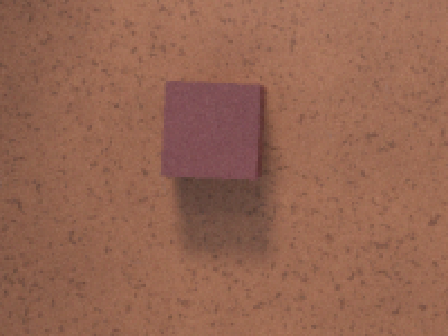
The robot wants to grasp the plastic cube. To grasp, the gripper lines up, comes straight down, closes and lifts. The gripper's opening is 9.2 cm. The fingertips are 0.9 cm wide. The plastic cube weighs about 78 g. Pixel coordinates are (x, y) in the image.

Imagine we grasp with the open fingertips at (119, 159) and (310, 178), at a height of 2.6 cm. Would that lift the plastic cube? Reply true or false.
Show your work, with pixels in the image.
Way in: clear.
The fingers overlap it by 1.9 cm from their tips.
Width at the pads: 4.4 cm
Once gripped, the pads press on it head-on.
Weight: about 78 g
Center of mass: (215, 129), 2.0 cm horizontally from the middle of where it's gripped
The pads can hold that.
Answer: true
